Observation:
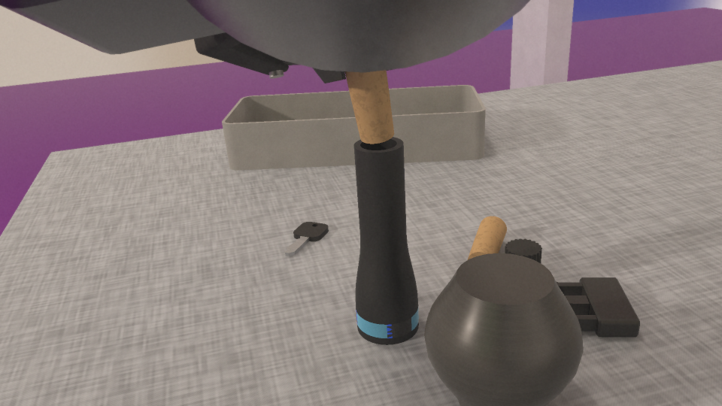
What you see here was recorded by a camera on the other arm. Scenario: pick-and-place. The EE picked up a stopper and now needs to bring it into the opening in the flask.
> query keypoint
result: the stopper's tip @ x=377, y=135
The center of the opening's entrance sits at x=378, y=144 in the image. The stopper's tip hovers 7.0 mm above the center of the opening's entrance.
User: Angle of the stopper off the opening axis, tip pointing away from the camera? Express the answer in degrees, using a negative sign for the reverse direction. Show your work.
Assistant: If it were straight, the stopper would be seen about 71° from end-on
It's seen about 65° from end-on
Its upper end leans 71 - 65 = 6° towards the camera, so its tip points away from the camera
So: 6
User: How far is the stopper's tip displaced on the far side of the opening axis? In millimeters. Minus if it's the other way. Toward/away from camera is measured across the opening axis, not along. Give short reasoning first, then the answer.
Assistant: Tip at x=377, y=135, opening at x=378, y=144
Gap along the axis ≈ 7.0 mm
Pushed straight in, it lands at x=378, y=151
Its miss has a component of 7.3 px towards the camera
Scale that way ≈ 0.77 px/mm
Offset = 7.3 / 0.77 = 9.5 mm
So: -9.5
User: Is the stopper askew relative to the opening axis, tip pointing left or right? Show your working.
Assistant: Tip at x=377, y=135
20 mm back along its center line: x=369, y=91
If it were straight, that would be at x=374, y=89
The difference has a component of 5.6 px left
At about 2.45 px/mm, that's 5.6 / 2.45 = 2.3 mm
Its upper end leans asin(2.3 / 20) = 7° that way, so its tip points right
So: Right
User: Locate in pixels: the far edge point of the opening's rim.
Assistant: x=378, y=138
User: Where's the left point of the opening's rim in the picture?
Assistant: x=360, y=145
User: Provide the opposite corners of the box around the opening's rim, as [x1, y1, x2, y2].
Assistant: [360, 138, 397, 150]
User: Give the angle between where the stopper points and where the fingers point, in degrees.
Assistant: 62°
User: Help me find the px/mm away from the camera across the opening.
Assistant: 0.7
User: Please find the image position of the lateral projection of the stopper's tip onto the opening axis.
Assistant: x=377, y=128
